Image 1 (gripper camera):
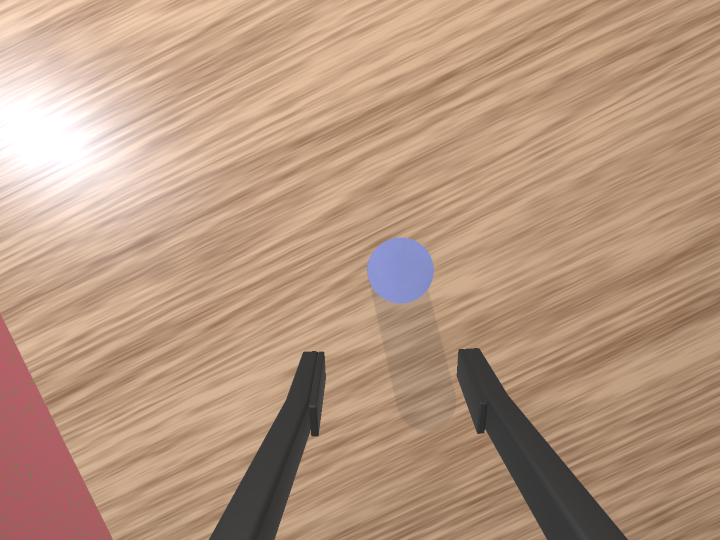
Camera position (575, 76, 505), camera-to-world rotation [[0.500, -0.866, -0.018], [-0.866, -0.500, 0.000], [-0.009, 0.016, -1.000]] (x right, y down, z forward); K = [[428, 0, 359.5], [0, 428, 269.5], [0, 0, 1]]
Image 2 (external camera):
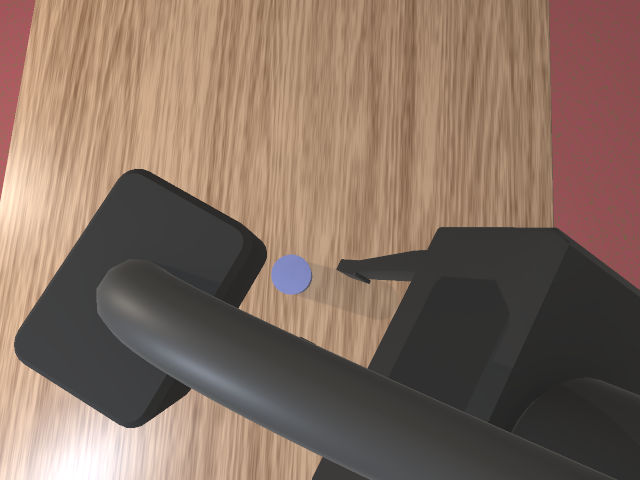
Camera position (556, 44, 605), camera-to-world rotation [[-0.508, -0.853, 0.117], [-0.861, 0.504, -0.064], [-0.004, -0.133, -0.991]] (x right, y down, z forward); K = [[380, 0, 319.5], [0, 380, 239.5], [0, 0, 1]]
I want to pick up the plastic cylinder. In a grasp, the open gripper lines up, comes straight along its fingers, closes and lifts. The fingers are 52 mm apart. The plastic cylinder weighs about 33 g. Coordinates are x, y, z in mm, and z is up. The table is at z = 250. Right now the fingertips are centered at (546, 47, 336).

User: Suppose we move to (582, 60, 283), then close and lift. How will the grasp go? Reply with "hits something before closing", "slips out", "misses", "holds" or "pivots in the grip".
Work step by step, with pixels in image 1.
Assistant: Open fingertips: (347, 266) and (447, 264)
Their height above the table: 33 mm
Way in: clear.
The fingers overlap it by 14 mm from their tips.
Width at the pads: 32 mm
Once gripped, the pads press on it head-on.
Weight: about 33 g
Center of mass: (397, 269)
The pads can hold that.
Answer: holds

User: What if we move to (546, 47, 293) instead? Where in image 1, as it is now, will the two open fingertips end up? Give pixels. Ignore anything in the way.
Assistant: (333, 344) and (438, 342)

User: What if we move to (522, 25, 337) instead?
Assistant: (343, 445) and (475, 442)

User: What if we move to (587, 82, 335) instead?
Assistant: (300, 230) and (431, 227)

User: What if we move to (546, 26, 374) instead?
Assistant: (372, 428) and (543, 426)
